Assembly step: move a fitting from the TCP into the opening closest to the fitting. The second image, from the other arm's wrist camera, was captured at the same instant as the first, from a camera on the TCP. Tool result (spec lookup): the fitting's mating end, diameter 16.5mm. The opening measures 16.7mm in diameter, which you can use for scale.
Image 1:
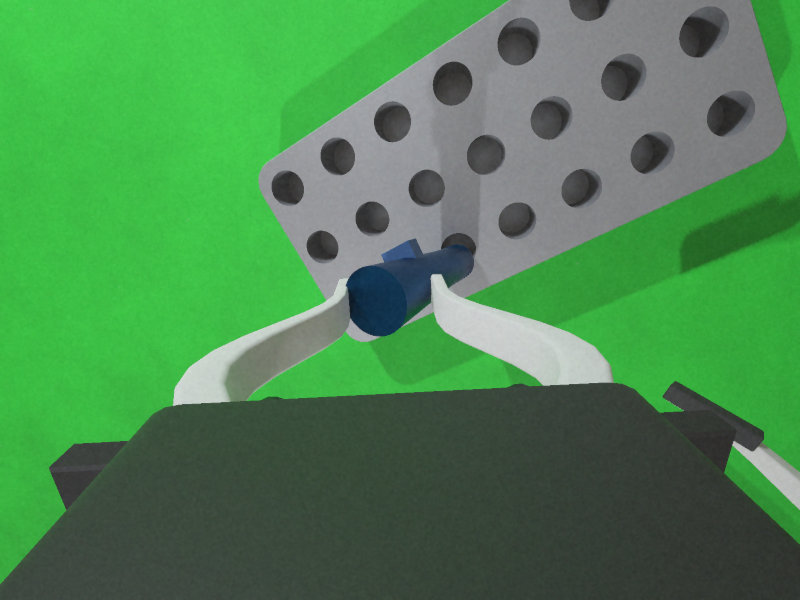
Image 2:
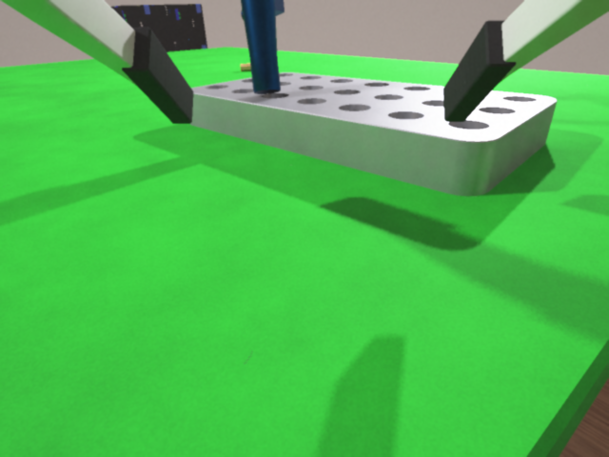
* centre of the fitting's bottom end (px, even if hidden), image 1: (457, 261)
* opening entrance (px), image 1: (458, 250)
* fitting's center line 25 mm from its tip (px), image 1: (438, 271)
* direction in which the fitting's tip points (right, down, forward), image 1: [0.46, -0.24, 0.86]
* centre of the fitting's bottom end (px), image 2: (267, 91)
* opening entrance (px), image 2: (275, 95)
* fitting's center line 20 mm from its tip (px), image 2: (263, 56)
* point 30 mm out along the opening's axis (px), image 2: (271, 40)
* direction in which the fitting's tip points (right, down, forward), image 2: [0.09, 0.98, 0.19]
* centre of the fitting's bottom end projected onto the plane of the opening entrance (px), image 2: (267, 96)
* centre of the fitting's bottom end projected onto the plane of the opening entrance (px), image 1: (457, 260)

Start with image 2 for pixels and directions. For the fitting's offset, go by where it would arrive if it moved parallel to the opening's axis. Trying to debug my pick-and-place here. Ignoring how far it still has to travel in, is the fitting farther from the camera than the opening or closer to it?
Closer

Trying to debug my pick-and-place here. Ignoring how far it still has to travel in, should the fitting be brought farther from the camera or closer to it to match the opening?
Farther

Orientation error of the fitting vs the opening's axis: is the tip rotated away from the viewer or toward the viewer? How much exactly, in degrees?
18° toward
